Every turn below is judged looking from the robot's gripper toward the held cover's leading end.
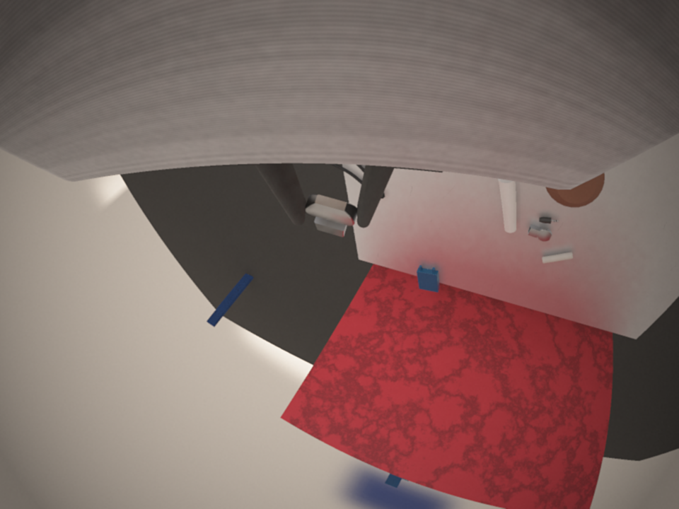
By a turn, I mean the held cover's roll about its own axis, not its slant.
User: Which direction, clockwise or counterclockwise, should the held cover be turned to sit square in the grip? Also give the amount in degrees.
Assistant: Counterclockwise, 14.4 deg

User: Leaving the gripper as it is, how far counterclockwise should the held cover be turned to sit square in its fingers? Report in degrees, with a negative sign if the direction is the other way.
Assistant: +14.4
